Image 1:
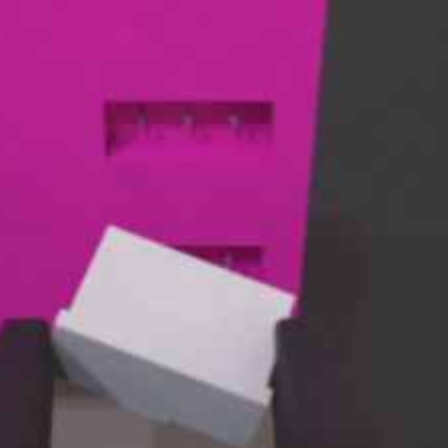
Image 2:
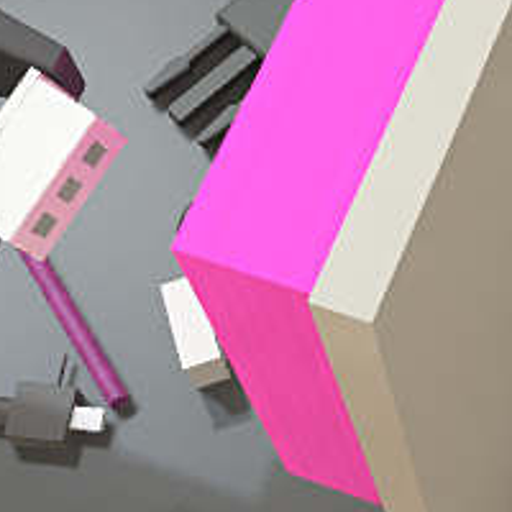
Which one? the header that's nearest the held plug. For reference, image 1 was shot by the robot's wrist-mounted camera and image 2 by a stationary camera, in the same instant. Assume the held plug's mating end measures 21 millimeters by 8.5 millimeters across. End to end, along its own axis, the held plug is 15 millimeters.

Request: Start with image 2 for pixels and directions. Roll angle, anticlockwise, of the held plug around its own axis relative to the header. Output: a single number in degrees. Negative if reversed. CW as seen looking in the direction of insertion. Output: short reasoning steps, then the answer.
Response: Across its leading end, its midline runs from [25, 252] to [112, 127]
Matched to the header, that would run from [16, 245] to [121, 136]
So it's rolled about 13° clockwise
=> -13

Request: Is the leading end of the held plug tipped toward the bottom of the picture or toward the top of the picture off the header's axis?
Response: Down

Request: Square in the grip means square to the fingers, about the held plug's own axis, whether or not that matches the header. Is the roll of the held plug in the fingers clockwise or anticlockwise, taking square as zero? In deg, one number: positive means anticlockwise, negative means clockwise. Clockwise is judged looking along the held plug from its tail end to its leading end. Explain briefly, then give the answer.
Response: Across its leading end, its midline runs from [25, 252] to [112, 127]
Square in the fingers, that would run from [17, 246] to [120, 135]
So it's rolled about 12° clockwise
=> -12

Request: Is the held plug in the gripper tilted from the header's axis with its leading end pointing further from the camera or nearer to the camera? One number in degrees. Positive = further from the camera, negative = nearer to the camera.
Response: -16

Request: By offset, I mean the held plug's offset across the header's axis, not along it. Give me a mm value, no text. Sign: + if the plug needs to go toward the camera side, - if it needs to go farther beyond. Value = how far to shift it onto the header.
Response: -1.8

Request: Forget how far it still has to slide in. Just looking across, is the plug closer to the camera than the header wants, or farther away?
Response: closer

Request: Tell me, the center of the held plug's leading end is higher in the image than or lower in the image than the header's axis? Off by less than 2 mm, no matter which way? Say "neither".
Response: neither

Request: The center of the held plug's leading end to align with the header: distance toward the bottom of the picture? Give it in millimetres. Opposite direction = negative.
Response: 0.6

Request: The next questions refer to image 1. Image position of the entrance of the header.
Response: [188, 131]

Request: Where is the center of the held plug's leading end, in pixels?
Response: [194, 282]

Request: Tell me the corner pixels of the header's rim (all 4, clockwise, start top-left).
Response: [103, 101], [274, 101], [270, 160], [105, 160]

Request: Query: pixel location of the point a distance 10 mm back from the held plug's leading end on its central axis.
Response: [166, 352]

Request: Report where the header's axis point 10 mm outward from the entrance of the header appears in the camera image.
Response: [189, 176]

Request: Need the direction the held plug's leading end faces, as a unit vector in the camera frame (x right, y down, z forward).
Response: [0.30, -0.74, 0.60]

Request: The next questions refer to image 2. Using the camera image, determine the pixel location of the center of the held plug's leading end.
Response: [69, 190]

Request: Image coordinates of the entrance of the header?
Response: [282, 263]

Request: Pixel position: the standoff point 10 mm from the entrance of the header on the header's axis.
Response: [216, 242]

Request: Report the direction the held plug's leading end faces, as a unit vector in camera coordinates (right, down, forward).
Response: [0.74, 0.46, -0.48]

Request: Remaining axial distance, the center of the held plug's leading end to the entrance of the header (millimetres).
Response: 32.2 mm

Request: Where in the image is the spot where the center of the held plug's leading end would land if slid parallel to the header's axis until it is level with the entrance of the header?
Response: [279, 258]

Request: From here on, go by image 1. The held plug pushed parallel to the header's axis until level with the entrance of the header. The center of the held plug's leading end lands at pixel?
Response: [189, 118]
